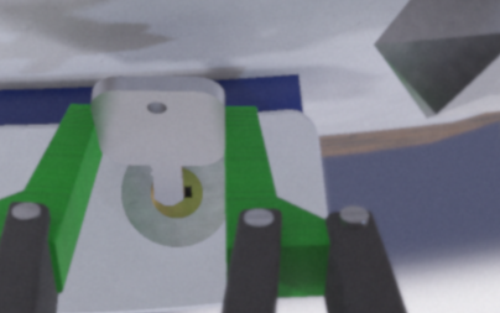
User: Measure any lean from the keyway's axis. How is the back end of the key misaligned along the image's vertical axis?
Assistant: Tilted up

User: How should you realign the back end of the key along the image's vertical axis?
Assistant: Tilt it down

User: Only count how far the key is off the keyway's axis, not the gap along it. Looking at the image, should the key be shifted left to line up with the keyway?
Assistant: No

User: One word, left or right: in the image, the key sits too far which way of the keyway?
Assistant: left

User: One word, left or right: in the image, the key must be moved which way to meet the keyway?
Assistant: right

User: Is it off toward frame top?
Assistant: No

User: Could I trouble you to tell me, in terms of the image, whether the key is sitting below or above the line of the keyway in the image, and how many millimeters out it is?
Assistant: Below, 2.1 mm

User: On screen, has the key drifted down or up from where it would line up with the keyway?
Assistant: Down

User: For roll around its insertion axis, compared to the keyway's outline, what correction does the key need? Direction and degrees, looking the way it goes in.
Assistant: Counterclockwise 7°

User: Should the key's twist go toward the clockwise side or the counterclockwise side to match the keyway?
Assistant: counterclockwise

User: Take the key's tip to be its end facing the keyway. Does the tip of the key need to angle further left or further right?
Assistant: Further left

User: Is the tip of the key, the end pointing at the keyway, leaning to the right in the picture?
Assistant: Yes
